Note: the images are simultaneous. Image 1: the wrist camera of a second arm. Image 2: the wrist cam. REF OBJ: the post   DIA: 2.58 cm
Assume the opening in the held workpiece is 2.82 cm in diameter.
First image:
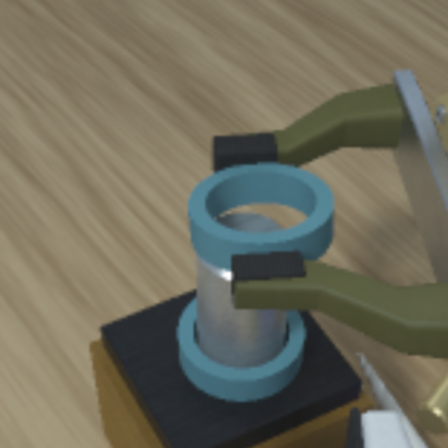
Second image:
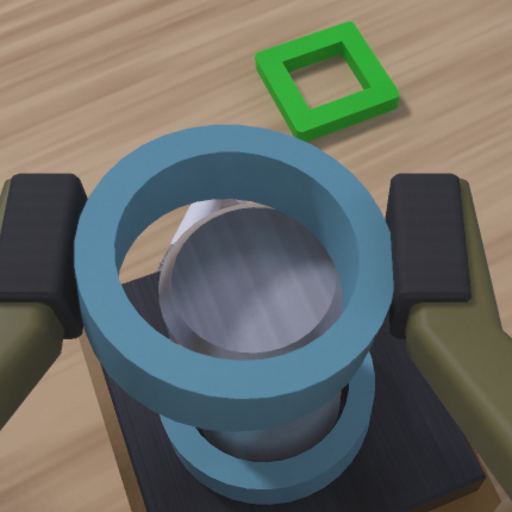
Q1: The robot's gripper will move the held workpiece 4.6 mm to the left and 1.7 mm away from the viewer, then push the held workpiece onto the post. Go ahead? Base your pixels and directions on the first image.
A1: Not yet. Tilt the held workpiece's back end 4 degrees to the right and 9 degrees toward the viewer, pivoting on its bottom. Then make that move, and slide it straight on.

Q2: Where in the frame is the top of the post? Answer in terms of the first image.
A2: (243, 239)

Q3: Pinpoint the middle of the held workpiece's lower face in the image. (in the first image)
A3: (262, 233)

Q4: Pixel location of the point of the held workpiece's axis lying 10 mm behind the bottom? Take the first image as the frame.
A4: (260, 201)

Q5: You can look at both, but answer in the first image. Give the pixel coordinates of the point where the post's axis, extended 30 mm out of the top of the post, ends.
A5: (246, 151)

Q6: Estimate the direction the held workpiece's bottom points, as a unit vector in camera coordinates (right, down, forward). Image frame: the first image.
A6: [0.06, 0.70, 0.72]

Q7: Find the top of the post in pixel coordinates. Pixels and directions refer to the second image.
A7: (253, 276)

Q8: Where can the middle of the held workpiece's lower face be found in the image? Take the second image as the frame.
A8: (232, 291)

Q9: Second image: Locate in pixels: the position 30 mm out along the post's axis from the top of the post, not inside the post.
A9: (238, 137)

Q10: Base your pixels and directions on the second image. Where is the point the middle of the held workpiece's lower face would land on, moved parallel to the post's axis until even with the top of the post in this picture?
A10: (234, 306)

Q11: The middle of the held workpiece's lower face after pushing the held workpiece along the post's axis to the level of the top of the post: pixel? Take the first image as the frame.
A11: (261, 244)

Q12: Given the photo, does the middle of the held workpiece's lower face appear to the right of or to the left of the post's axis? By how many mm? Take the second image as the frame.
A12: 3.0 mm left

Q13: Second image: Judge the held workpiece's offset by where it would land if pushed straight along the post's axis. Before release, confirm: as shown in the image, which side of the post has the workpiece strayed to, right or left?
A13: Left
